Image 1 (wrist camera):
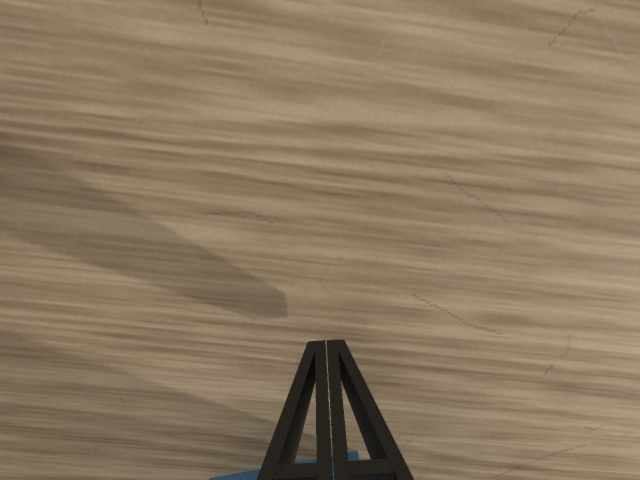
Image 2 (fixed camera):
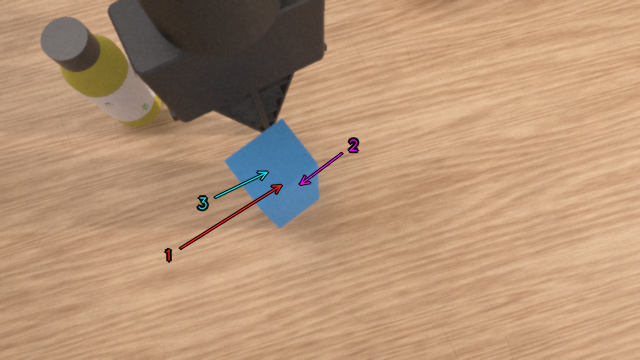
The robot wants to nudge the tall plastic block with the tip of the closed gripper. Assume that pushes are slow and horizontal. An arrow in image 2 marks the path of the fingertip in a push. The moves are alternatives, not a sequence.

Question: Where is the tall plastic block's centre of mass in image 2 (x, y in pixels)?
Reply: (280, 183)

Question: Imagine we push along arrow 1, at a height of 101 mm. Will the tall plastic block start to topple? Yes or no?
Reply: Yes

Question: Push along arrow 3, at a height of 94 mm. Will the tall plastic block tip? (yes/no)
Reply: yes
